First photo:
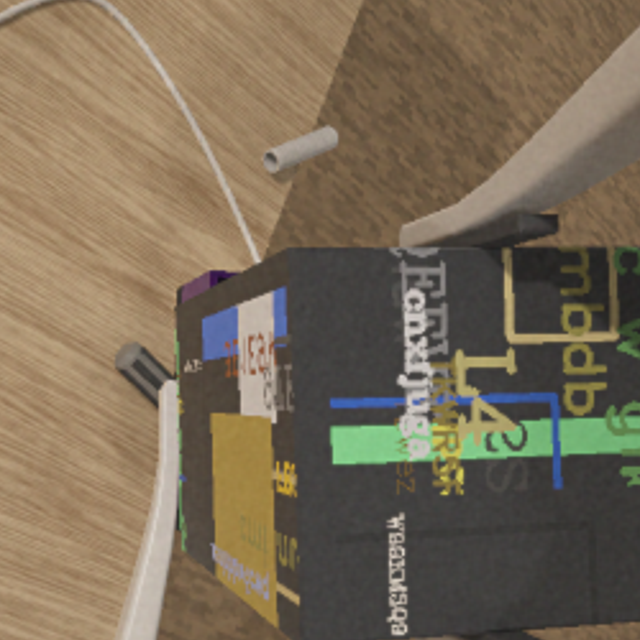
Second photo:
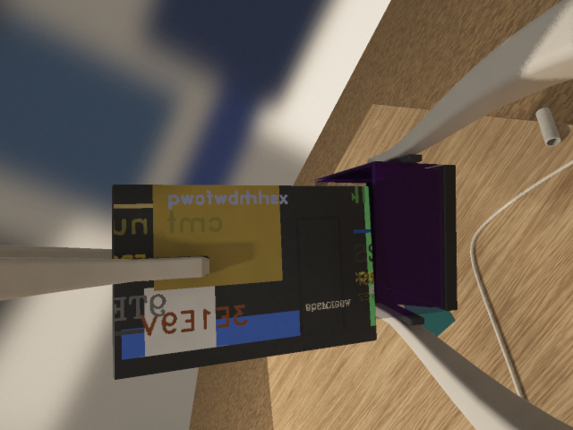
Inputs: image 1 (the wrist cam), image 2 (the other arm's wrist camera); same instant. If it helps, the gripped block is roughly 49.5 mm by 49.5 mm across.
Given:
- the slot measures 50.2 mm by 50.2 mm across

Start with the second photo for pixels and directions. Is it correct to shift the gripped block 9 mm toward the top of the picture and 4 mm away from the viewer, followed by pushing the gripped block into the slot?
No. Twist the gripped block 3.4 degrees clockwise, as seen from its rear end. Then make that move, and guide it straight in.
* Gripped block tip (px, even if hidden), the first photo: (293, 423)
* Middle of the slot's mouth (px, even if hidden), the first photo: (328, 400)
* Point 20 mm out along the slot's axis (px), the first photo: (366, 401)
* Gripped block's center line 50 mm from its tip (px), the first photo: (395, 432)
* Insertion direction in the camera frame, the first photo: [-0.17, 0.01, 0.98]
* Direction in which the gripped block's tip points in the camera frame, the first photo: [-0.16, 0.02, 0.99]
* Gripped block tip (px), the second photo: (339, 257)
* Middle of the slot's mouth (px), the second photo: (339, 235)
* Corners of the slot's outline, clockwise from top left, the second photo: (315, 182), (371, 165), (373, 313), (316, 284)
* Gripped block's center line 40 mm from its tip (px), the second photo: (239, 264)
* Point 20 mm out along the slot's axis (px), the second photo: (293, 237)
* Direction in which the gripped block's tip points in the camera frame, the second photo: [0.96, -0.02, 0.29]
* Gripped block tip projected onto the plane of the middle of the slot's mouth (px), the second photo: (345, 257)
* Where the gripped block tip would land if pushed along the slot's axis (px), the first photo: (290, 423)
